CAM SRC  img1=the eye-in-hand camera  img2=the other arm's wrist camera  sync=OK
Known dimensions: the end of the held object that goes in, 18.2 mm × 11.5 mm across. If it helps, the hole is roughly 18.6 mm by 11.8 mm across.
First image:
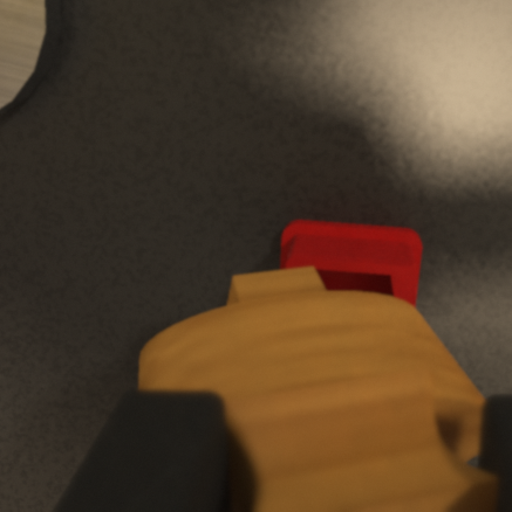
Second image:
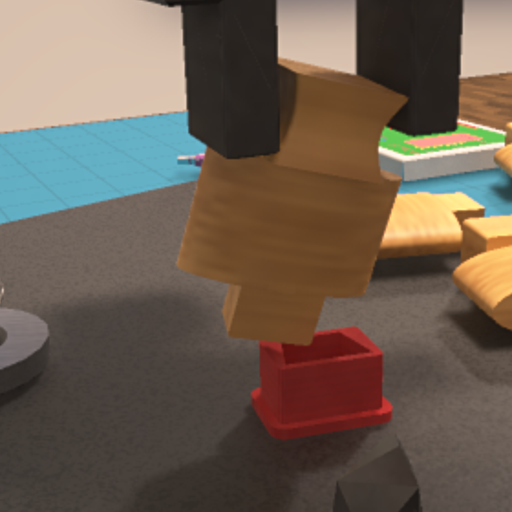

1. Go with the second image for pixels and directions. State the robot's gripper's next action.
Swing the held object's tail end 17 degrees left, pivoting on its tip. Roll it 5 degrees clockwise, as seen from its tail end. Move the held object 12.2 mm right and 2.0 mm away from the camera. Then guide it straight in.

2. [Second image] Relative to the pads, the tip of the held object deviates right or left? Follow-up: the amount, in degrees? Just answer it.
left, 17 degrees

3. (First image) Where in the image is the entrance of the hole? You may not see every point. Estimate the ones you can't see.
(348, 304)

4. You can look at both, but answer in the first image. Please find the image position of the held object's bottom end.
(274, 301)

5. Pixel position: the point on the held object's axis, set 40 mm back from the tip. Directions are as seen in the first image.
(340, 486)

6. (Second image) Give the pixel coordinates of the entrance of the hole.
(319, 346)

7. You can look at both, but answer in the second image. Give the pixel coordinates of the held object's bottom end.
(259, 329)

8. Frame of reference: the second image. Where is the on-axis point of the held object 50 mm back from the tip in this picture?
(330, 87)

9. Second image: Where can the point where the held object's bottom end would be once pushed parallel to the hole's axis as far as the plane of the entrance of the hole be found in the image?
(259, 351)

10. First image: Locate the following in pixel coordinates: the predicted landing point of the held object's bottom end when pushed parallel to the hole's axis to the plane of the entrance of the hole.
(277, 288)

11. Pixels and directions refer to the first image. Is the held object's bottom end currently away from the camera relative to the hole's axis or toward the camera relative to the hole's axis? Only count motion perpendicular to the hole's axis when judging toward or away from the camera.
toward

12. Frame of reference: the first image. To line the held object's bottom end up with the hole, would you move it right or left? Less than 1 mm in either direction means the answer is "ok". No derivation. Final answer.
right

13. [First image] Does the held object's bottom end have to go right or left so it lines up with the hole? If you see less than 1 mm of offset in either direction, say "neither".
right
